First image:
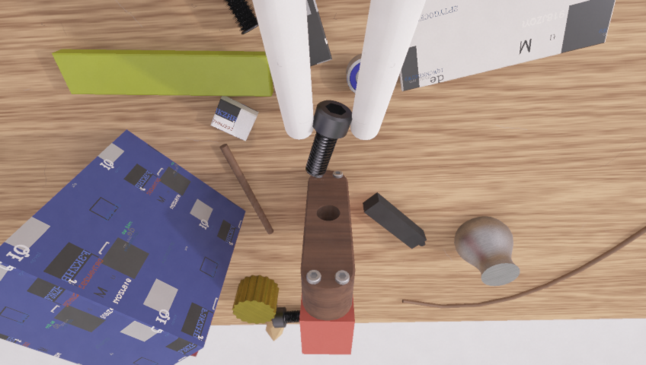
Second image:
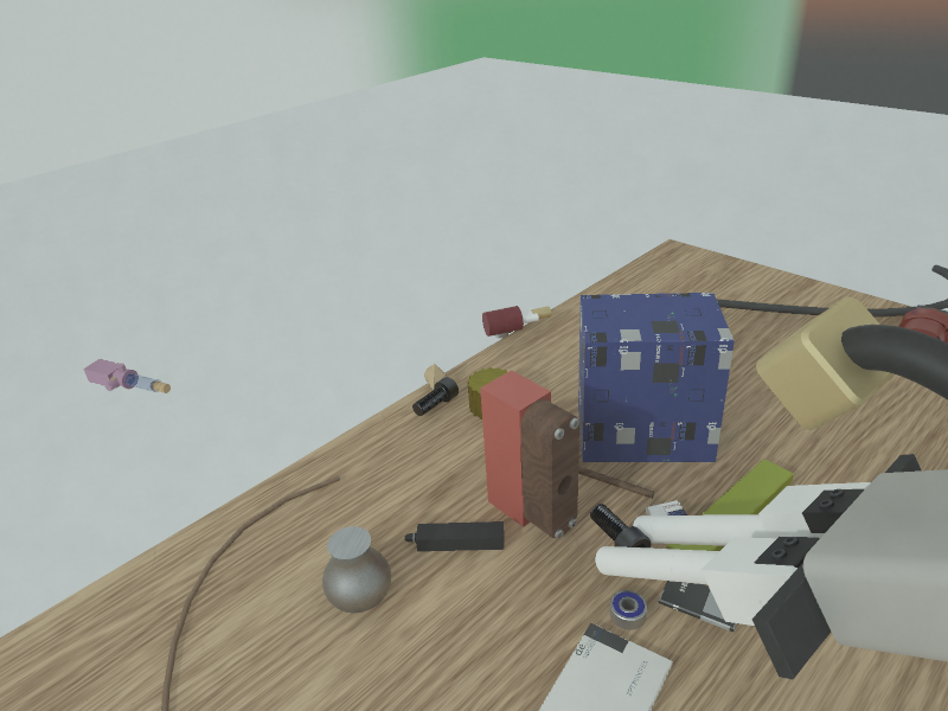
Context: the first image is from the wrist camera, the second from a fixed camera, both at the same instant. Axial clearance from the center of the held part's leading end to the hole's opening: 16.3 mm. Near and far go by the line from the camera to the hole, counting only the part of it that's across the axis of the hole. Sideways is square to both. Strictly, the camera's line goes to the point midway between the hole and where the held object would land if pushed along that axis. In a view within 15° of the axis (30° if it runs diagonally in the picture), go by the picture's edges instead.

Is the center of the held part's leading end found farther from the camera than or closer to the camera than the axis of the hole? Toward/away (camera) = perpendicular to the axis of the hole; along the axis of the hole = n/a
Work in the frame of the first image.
Farther
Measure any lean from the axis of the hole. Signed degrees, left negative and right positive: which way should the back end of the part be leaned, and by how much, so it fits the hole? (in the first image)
-15.0°
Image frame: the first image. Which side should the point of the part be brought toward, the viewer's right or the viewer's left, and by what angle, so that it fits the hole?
The viewer's right, 15.0°
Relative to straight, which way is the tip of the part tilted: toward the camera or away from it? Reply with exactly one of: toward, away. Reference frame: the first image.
away
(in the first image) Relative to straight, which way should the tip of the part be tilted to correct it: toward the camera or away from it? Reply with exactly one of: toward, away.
toward
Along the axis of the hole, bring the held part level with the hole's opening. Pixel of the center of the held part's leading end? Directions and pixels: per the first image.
(315, 197)
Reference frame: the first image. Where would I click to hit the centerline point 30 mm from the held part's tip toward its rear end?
(333, 116)
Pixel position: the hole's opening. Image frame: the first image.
(328, 212)
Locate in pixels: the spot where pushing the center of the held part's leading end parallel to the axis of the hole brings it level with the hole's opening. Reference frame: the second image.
(573, 495)
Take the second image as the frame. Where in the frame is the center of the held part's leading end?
(597, 511)
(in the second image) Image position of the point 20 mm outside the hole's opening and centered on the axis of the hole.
(595, 505)
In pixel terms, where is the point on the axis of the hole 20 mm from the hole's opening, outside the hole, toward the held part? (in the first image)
(328, 178)
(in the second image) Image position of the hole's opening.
(565, 485)
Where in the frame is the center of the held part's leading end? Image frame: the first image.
(315, 170)
